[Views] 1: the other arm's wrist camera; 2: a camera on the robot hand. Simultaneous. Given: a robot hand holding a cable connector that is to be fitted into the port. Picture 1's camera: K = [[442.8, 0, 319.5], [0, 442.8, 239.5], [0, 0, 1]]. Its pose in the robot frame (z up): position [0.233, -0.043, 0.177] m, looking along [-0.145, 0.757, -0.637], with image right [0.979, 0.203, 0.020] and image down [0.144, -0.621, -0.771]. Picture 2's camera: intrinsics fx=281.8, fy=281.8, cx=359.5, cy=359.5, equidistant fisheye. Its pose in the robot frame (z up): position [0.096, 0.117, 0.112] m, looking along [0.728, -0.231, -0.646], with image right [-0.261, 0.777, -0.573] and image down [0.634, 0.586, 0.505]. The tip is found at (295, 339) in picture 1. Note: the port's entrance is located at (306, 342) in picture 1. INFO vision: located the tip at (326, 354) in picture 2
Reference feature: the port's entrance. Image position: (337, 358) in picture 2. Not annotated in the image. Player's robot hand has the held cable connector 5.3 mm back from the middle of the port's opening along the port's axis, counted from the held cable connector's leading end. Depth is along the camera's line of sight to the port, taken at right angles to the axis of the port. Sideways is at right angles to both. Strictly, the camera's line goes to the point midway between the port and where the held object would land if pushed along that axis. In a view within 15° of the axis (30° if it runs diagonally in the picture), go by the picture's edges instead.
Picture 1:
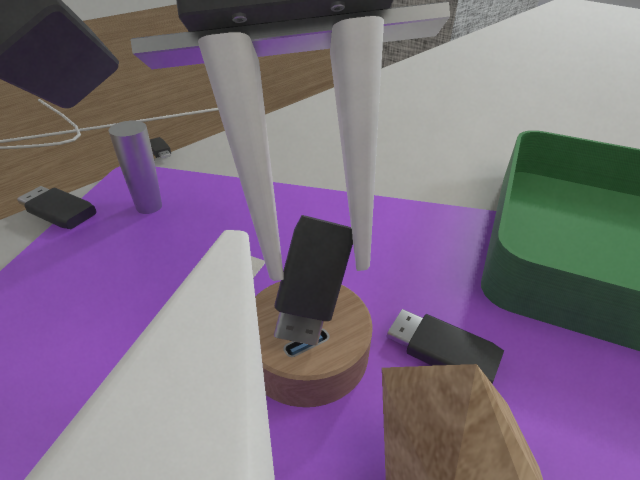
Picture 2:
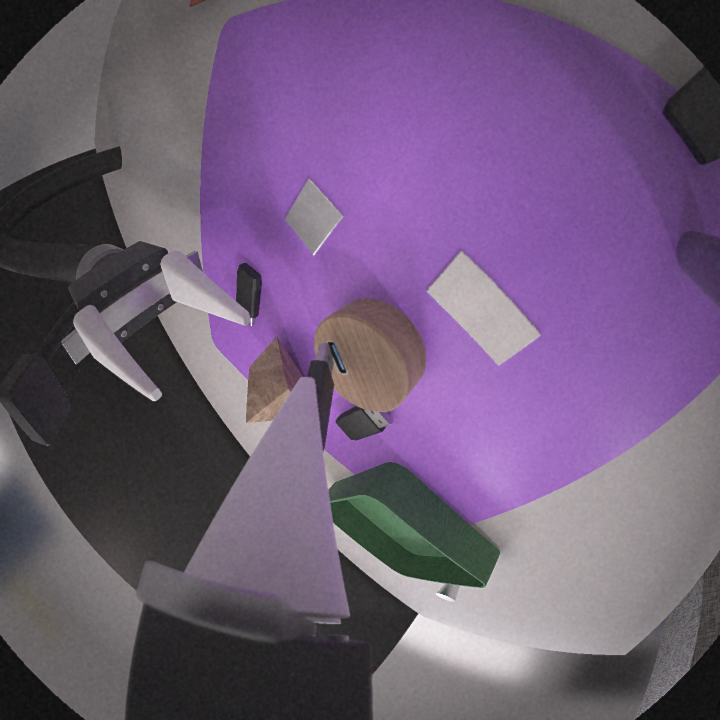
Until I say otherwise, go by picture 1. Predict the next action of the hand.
Swing the cable connector's tail end 15° left and 31° toward the camera, pivoting on its tip. Twist it 27° counterclockwise, as seen from its tail end. Shift the cable connector 5 mm right and 3 mm away from the camera. Then guide it straight in.
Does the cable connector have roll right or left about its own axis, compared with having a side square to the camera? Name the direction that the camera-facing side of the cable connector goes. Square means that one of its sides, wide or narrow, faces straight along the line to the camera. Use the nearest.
right
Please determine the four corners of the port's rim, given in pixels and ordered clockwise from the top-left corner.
(283, 347), (322, 328), (329, 337), (290, 357)
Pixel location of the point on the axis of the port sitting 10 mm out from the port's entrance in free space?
(306, 327)
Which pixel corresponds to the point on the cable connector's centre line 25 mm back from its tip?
(310, 283)
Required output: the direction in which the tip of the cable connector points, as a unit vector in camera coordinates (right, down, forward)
[-0.26, 0.96, 0.14]
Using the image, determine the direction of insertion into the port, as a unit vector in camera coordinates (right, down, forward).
[-0.02, 0.77, 0.64]
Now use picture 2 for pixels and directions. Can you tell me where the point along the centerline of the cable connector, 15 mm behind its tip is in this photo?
(322, 379)
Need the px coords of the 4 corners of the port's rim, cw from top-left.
(326, 342), (333, 341), (347, 373), (340, 373)
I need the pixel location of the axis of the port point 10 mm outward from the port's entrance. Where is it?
(324, 367)
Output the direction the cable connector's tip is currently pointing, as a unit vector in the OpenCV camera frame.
[0.09, -0.82, 0.56]
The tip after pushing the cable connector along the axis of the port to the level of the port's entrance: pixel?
(333, 349)
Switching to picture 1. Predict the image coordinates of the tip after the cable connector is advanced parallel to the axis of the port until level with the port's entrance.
(295, 347)
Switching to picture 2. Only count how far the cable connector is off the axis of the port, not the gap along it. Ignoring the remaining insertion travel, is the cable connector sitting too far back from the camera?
No.
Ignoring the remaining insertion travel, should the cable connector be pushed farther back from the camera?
Yes.
